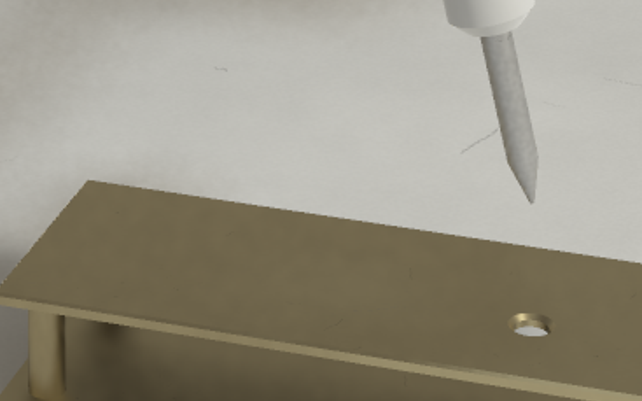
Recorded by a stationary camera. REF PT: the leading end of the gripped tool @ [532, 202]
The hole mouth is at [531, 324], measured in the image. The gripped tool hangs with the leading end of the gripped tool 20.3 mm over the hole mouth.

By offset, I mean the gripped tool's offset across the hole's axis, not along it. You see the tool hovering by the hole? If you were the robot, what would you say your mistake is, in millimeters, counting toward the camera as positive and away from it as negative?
+5.7 mm
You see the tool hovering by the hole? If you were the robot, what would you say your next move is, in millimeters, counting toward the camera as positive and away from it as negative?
-5.7 mm
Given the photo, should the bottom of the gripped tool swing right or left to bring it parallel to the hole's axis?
Left
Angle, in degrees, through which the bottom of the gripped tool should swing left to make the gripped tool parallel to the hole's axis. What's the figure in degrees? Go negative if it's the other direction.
14.9
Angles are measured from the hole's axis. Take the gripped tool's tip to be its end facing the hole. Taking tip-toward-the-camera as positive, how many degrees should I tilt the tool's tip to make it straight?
-3.0 degrees
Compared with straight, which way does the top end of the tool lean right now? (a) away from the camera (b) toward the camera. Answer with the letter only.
a
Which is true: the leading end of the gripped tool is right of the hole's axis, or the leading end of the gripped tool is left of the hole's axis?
Left
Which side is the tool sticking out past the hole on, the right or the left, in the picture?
left
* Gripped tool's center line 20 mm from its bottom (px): [500, 54]
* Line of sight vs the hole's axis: 61.1°
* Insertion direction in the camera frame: [-0.04, 0.93, 0.36]
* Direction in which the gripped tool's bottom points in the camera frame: [0.21, 0.94, 0.28]
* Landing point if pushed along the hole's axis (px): [522, 345]
